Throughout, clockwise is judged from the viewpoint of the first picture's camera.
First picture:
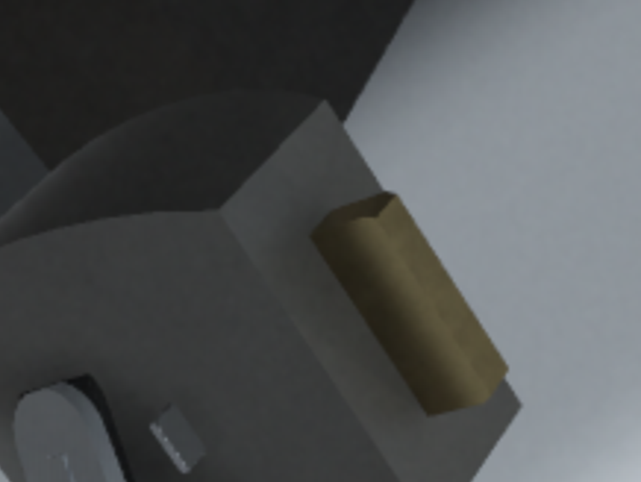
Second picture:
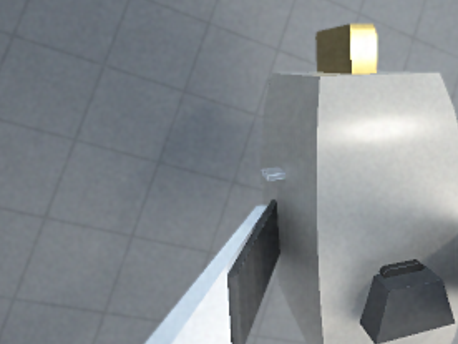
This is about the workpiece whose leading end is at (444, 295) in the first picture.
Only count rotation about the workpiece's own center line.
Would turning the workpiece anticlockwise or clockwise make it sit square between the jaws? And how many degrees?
20° clockwise
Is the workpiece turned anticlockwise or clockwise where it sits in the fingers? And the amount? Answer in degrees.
20° anticlockwise
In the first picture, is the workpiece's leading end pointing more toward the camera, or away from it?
toward
